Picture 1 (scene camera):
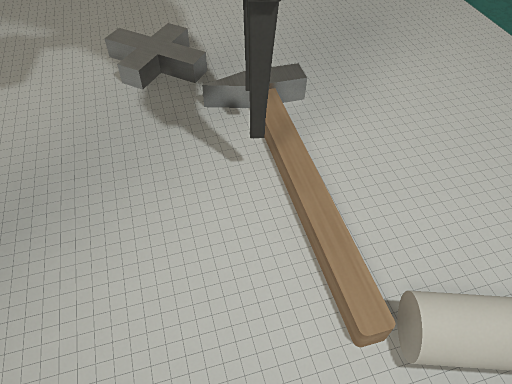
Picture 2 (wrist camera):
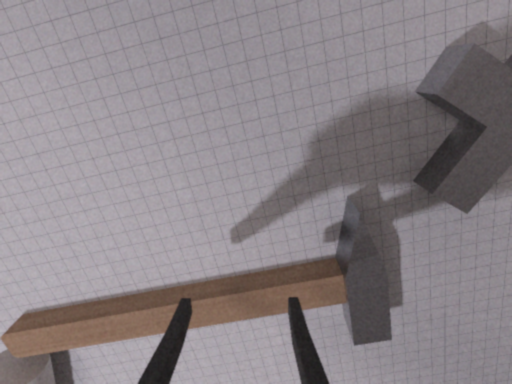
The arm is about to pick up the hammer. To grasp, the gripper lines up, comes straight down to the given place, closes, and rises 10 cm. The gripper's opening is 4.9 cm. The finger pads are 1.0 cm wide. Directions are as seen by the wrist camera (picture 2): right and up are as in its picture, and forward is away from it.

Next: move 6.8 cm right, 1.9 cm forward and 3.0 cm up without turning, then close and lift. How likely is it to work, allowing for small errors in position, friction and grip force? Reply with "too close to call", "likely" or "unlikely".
too close to call

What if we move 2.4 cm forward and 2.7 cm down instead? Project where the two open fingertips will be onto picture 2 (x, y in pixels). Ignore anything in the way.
(200, 335) and (283, 334)

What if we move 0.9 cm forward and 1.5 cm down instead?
(195, 328) and (286, 327)
